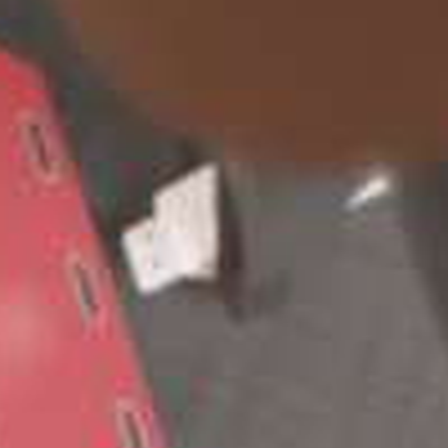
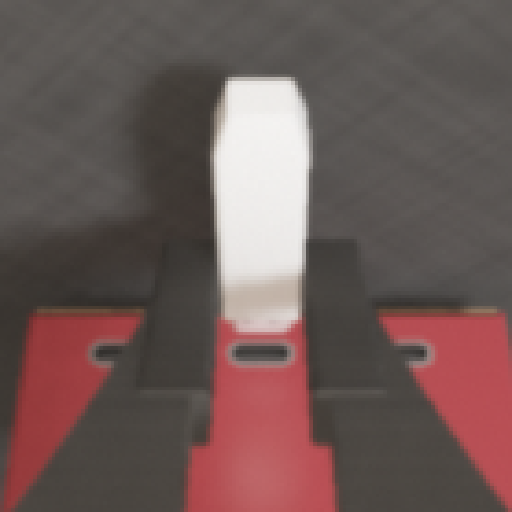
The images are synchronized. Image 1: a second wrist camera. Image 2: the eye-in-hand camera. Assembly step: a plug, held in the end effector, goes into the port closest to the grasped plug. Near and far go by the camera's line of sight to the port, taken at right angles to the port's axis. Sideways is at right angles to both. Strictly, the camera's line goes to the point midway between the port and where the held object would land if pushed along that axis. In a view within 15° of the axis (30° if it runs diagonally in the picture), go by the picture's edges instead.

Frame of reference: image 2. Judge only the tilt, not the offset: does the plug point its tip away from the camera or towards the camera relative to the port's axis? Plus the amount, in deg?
away, 1°
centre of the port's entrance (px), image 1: (86, 289)
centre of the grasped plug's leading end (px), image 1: (136, 263)
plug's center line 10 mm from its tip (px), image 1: (199, 228)
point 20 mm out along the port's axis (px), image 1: (212, 222)
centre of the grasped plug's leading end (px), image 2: (260, 324)
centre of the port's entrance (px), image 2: (261, 353)
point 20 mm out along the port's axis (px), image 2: (261, 279)
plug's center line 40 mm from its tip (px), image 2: (260, 148)
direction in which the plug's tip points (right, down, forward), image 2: [0.00, 0.61, 0.80]
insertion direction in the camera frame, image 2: [0.00, 0.61, 0.79]
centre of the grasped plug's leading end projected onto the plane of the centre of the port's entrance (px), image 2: (260, 352)
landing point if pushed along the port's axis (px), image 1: (86, 289)
